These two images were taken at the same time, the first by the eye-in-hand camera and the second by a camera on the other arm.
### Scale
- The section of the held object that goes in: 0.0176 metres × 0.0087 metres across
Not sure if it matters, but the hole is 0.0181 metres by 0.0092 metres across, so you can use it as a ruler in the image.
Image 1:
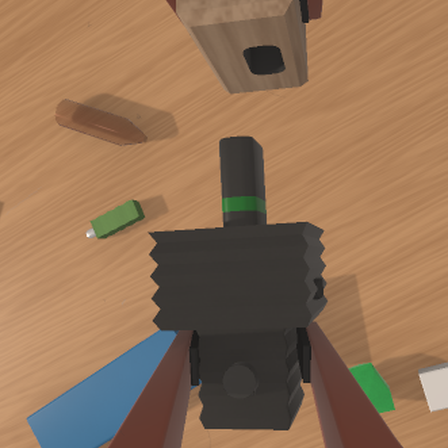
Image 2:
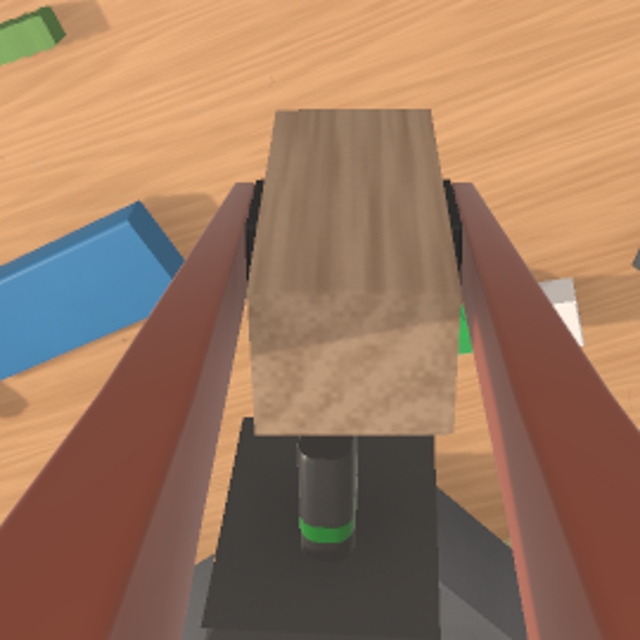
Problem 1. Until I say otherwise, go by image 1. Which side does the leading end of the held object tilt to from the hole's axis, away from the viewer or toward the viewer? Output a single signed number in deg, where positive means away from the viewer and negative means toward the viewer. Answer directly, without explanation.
-2.5
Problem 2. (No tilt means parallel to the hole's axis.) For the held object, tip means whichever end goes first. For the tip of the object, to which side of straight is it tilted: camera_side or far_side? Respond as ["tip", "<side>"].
["tip", "camera_side"]
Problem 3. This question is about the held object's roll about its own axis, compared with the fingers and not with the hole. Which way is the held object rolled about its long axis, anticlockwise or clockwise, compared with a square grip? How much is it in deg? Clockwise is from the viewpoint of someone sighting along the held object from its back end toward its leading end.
Anticlockwise, 12.8 degrees
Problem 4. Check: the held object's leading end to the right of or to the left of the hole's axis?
Left
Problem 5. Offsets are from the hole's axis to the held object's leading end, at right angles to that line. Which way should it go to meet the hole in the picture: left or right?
Right
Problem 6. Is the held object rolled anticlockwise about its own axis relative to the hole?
Yes
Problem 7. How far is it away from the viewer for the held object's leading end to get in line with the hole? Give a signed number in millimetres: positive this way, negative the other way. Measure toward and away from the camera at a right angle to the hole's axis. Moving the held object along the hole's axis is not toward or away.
-3
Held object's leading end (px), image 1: [241, 143]
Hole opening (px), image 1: [264, 61]
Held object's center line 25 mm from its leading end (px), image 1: [246, 240]
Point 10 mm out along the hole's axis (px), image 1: [266, 100]
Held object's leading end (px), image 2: [328, 417]
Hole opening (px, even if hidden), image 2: [373, 322]
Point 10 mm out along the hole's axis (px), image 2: [373, 374]
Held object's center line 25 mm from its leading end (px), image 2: [330, 524]
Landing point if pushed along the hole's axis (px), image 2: [326, 315]
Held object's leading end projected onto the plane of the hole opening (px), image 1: [238, 66]
